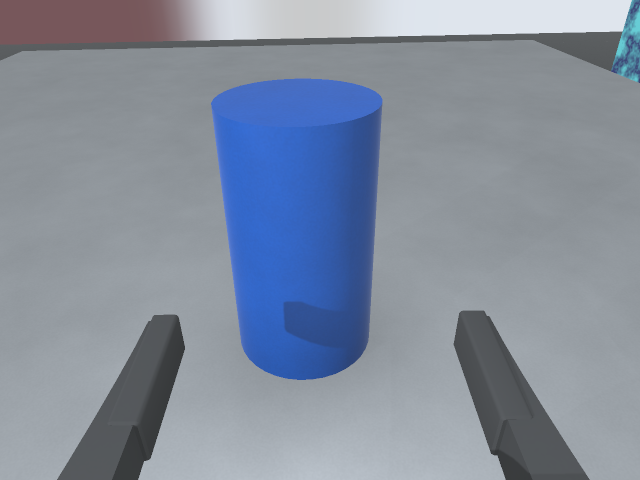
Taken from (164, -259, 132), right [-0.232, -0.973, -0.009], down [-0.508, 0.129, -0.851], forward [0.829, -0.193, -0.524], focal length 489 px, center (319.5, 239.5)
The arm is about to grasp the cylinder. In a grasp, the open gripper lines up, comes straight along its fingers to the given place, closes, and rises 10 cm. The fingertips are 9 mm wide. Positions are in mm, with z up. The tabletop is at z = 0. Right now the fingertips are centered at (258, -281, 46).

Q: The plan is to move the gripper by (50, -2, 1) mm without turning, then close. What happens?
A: It's held firmly, and lifts cleanly.
